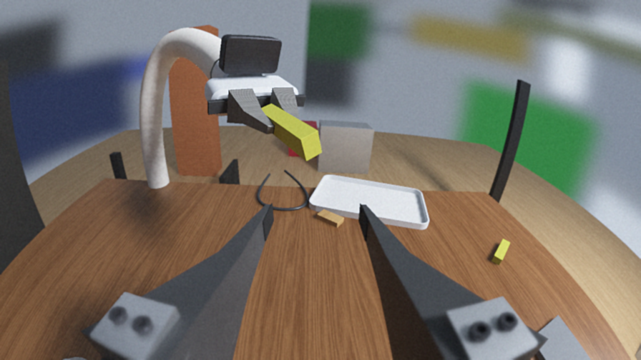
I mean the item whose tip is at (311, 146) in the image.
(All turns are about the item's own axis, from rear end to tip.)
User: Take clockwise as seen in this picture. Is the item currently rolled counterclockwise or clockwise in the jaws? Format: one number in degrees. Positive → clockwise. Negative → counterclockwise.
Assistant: -21
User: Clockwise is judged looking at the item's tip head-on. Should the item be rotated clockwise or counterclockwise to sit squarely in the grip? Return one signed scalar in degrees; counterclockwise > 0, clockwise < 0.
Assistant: -21
